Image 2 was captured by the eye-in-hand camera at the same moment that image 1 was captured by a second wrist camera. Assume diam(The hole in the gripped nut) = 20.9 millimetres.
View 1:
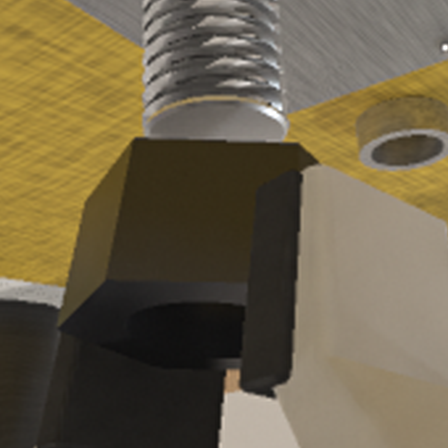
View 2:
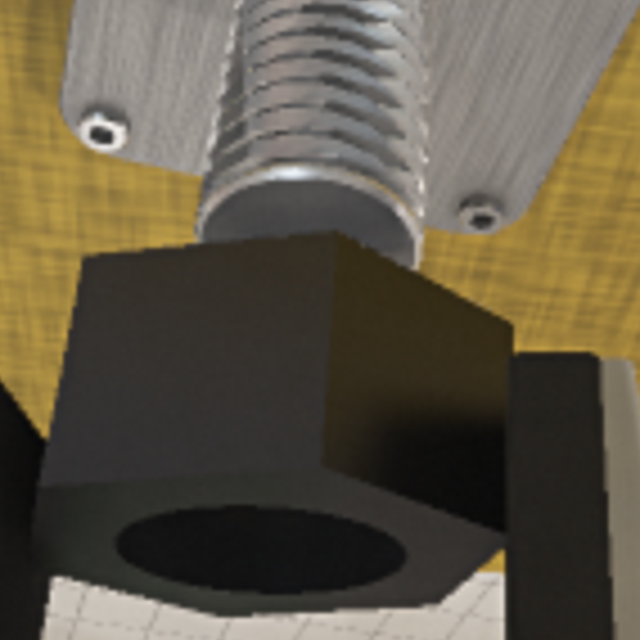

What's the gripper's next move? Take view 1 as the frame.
Tilt the gripped nut's back end 8° right and 6° farther from the camera, pivoting on its leading end. Shift the gripped nut 1.3 mm left. Then guide it straight on.
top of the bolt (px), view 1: x=217, y=137
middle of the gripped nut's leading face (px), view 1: x=230, y=204
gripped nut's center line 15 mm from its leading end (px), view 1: x=217, y=316
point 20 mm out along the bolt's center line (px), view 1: x=223, y=281
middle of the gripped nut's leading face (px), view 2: x=282, y=340
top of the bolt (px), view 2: x=308, y=250
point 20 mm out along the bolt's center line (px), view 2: x=284, y=456
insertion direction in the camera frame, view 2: [0.00, -0.73, 0.68]
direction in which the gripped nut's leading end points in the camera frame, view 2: [0.00, -0.84, 0.54]
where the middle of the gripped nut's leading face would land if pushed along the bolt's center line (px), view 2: x=295, y=244
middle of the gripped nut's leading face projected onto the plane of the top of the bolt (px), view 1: x=226, y=135
